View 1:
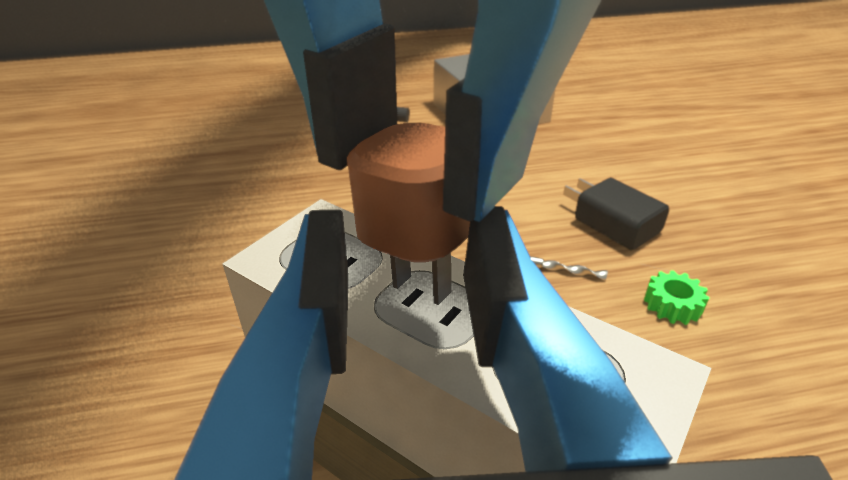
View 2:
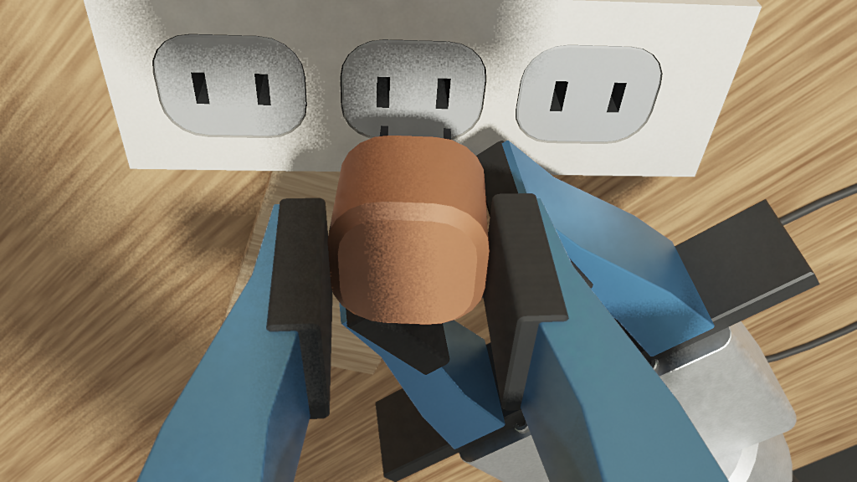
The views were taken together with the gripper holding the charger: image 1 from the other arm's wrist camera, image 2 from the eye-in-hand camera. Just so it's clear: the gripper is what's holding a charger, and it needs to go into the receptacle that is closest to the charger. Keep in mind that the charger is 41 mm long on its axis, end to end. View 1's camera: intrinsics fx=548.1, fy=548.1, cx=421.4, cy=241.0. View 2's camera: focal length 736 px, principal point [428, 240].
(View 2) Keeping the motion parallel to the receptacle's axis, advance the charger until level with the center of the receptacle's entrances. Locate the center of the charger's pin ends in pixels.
[413, 112]
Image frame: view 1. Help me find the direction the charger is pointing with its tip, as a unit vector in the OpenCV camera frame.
[0.04, 0.84, 0.55]
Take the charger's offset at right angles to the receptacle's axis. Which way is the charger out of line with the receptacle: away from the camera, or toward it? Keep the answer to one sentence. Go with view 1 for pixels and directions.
It is out of line toward the camera.
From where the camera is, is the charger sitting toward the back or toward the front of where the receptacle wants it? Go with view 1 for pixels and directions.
front
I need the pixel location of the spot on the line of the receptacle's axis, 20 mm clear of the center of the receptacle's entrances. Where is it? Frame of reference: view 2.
[417, 150]
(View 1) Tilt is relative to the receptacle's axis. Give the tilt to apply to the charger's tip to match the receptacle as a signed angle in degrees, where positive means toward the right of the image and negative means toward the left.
-2°
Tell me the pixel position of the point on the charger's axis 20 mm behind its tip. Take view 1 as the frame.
[418, 225]
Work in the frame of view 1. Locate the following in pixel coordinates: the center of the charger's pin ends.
[422, 290]
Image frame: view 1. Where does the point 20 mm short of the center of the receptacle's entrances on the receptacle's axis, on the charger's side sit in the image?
[431, 250]
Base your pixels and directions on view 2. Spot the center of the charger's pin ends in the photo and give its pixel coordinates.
[415, 139]
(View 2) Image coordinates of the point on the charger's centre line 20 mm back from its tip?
[412, 197]
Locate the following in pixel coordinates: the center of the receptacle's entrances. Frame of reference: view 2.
[413, 93]
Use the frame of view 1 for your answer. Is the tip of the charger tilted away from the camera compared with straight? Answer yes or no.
no
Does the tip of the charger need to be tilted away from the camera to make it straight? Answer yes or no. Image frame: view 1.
yes
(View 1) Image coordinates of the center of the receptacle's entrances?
[431, 306]
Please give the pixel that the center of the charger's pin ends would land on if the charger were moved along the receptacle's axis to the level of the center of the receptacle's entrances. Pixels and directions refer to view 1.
[422, 317]
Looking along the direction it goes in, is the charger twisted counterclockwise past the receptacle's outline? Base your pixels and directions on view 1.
Yes.
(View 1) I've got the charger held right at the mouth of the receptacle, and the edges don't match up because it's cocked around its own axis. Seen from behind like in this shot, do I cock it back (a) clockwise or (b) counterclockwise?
a
